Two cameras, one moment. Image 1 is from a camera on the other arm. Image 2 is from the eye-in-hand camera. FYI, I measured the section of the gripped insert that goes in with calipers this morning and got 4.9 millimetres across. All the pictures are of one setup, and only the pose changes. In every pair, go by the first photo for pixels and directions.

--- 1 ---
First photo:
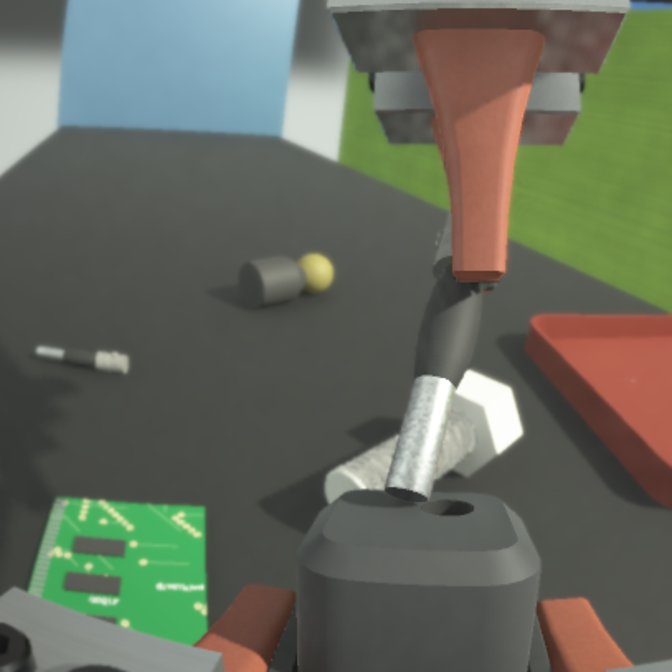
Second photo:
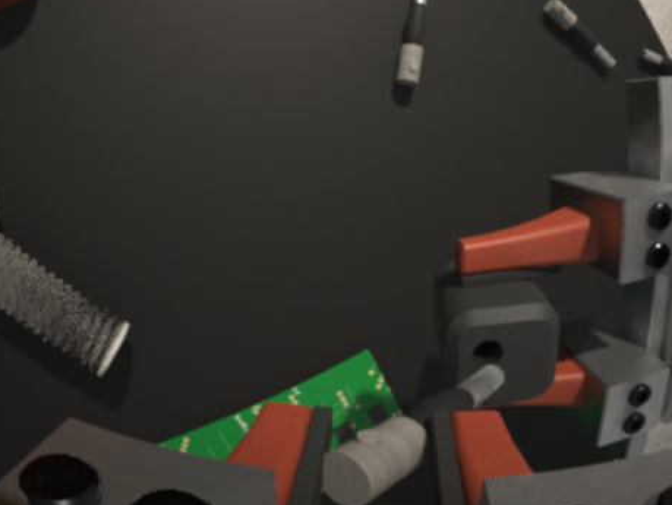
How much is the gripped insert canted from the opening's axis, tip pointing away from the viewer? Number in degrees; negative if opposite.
-33

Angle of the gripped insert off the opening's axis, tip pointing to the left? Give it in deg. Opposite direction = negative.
11

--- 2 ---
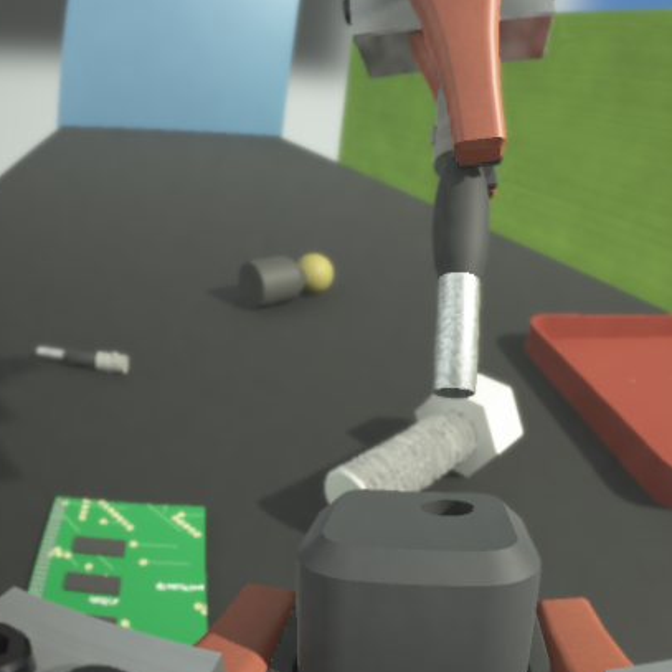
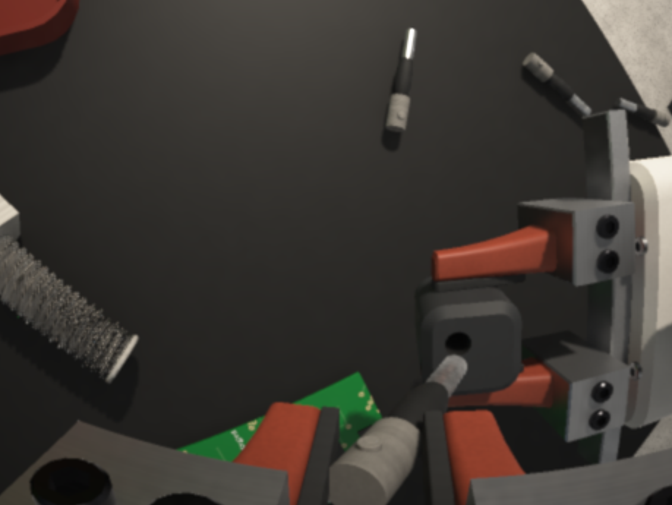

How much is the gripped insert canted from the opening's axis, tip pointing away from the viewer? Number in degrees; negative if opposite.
-22

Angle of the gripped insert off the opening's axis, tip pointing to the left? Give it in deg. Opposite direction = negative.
1

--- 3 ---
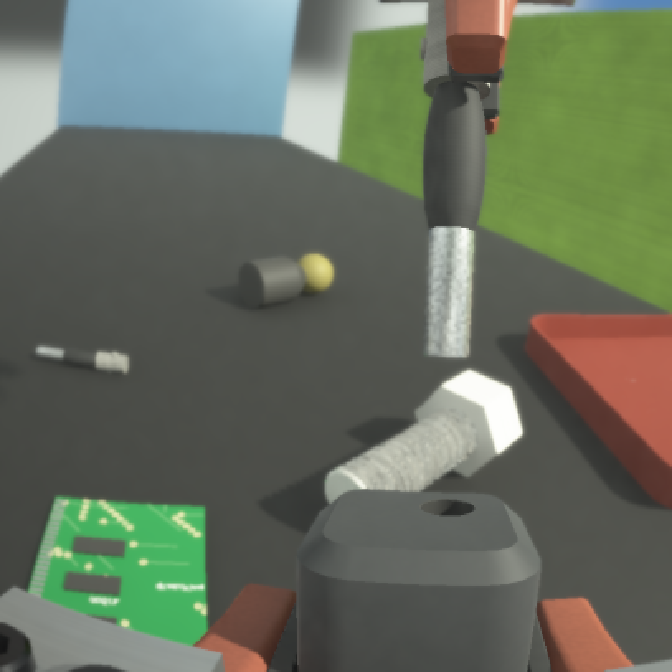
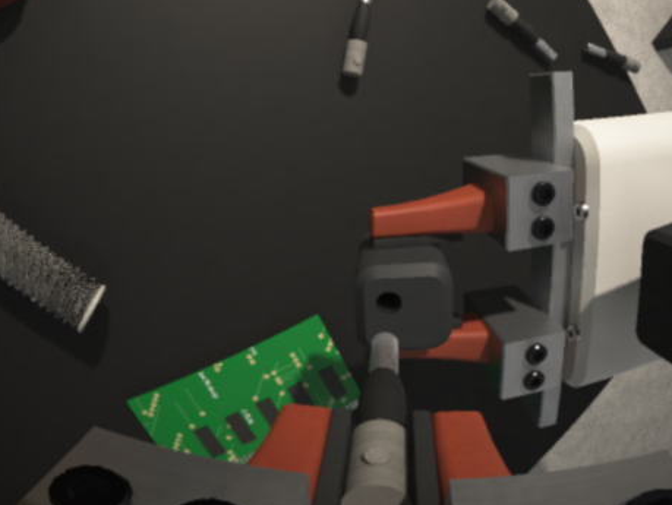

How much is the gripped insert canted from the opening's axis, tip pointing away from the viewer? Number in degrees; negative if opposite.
-2

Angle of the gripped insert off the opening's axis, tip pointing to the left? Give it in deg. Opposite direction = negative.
1

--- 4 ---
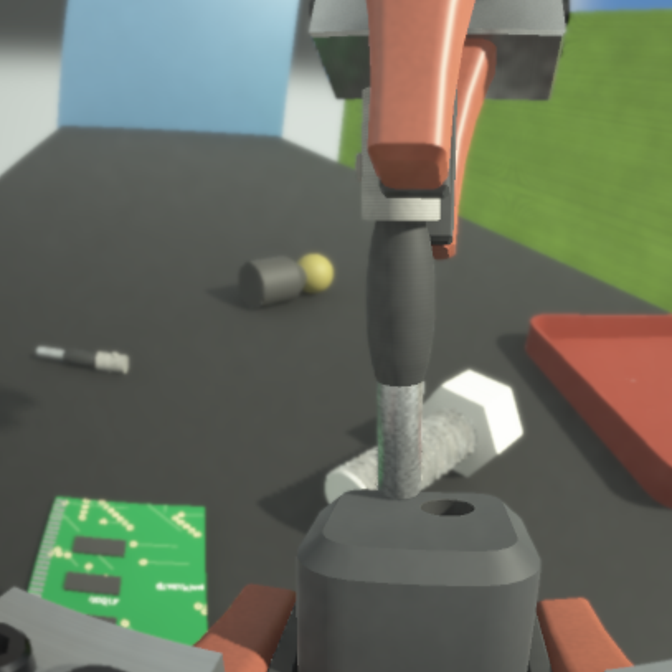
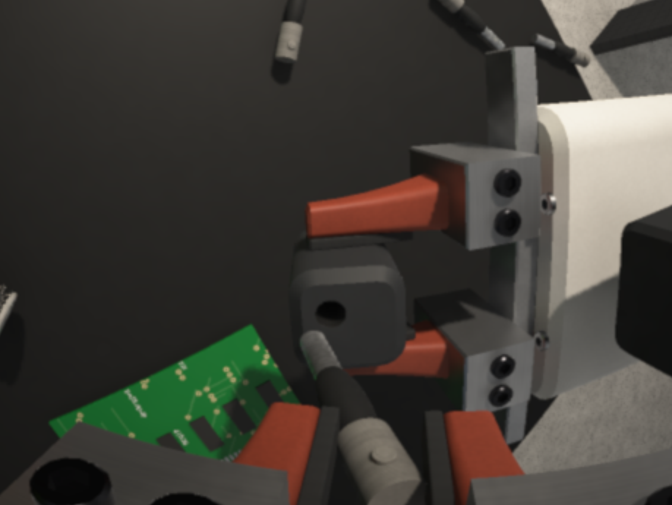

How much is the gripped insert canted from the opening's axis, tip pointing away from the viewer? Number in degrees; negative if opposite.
12

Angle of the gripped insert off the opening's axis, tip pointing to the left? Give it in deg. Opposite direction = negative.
-1

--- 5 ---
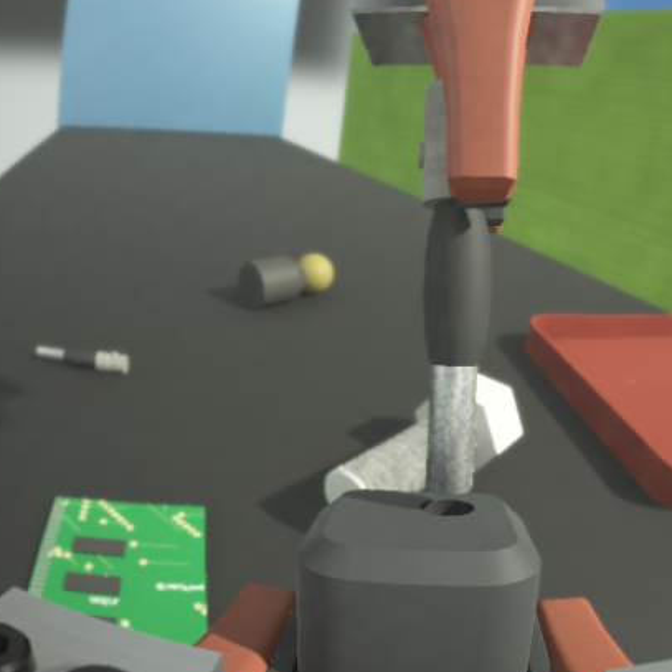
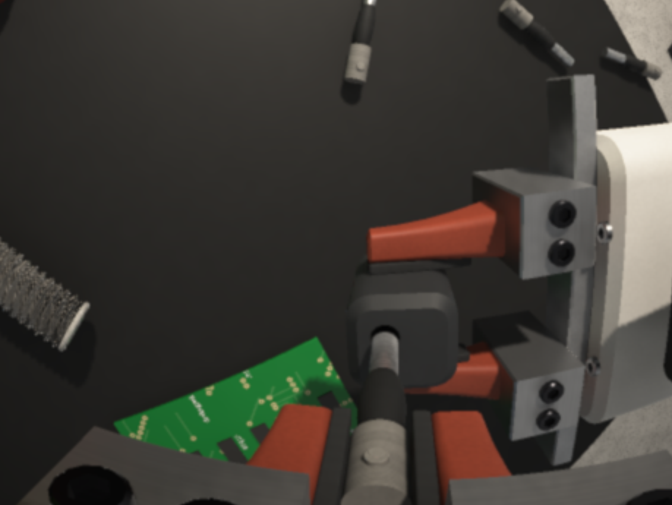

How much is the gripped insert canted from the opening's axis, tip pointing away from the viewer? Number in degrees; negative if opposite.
0

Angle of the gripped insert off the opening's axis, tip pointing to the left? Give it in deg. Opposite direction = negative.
0

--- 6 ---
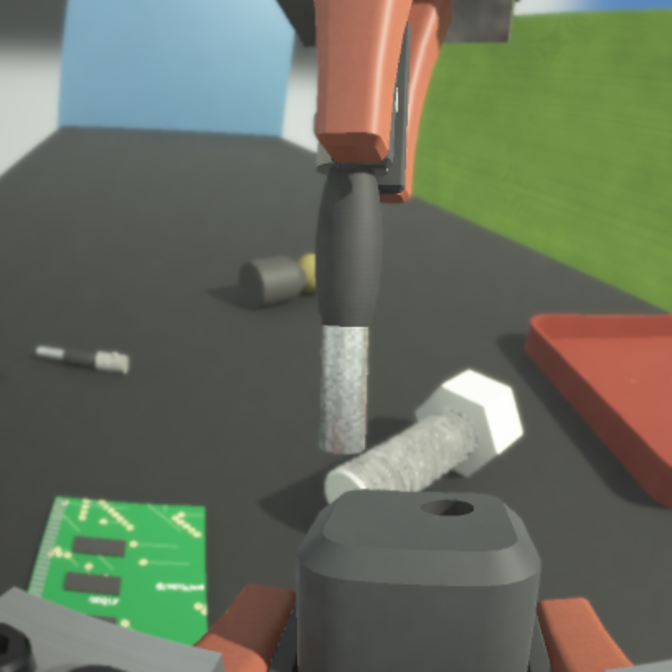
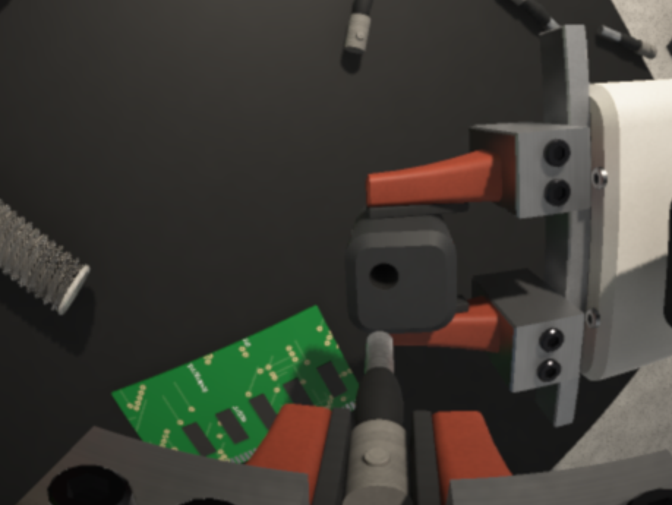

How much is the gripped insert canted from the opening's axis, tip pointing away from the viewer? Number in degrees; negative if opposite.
2

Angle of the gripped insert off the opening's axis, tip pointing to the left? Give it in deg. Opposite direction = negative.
-1
